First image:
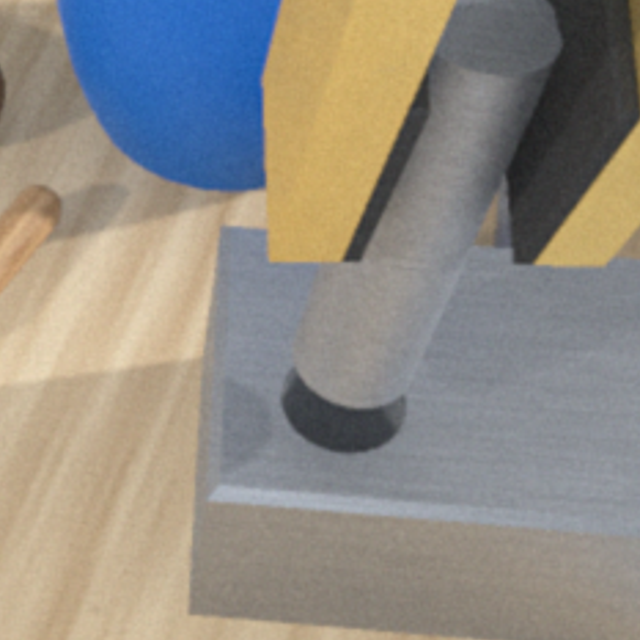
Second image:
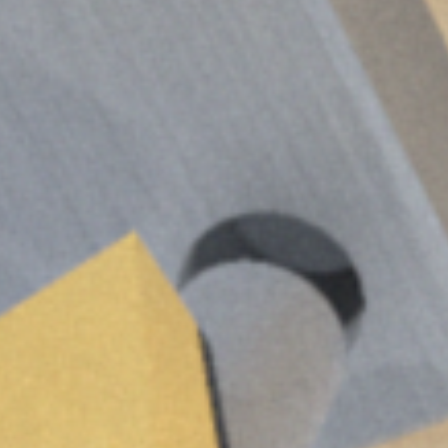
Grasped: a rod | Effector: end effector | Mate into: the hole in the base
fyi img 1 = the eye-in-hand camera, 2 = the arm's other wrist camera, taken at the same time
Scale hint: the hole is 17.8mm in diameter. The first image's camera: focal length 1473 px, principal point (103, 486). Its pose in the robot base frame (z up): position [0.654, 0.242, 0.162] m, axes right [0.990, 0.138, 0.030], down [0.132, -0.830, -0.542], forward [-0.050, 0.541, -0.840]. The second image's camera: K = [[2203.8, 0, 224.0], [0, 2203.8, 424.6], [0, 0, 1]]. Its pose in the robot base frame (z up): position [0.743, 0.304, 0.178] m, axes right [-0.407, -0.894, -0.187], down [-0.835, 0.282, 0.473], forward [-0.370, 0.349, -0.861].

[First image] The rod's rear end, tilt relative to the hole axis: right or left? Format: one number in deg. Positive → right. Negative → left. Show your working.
Leading end at (352, 358)
50 mm back along its center line: (466, 66)
If it were straight, that would be at (433, 67)
The difference has a component of 31.9 px right
At about 9.49 px/mm, that's 31.9 / 9.49 = 3.4 mm
Its rear end leans asin(3.4 / 50) = 4° that way, so its leading end points left
So: 4

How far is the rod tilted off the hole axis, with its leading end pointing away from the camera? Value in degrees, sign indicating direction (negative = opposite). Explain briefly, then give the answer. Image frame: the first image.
If it were straight, the rod would be seen about 39° from end-on
It's seen about 41° from end-on
Its rear end leans 41 - 39 = 2° away from the camera, so its leading end points toward the camera
So: -2

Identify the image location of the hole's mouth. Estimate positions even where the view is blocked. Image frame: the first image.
(343, 401)

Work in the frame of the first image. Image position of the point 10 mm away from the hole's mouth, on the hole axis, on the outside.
(355, 356)

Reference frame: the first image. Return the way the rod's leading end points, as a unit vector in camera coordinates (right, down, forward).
[-0.10, 0.55, 0.83]

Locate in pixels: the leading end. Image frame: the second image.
(253, 349)

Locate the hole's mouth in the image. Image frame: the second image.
(270, 299)

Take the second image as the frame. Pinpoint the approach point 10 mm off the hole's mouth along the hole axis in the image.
(251, 347)

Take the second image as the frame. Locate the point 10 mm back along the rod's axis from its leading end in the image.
(227, 394)

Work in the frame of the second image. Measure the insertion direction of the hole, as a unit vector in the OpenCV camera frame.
[0.19, -0.47, 0.86]

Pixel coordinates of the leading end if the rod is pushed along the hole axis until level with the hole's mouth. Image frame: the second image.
(272, 303)

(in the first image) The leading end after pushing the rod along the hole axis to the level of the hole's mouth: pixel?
(340, 400)

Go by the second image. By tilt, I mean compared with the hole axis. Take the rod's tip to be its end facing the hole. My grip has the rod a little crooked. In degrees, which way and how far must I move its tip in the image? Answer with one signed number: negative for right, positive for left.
4°
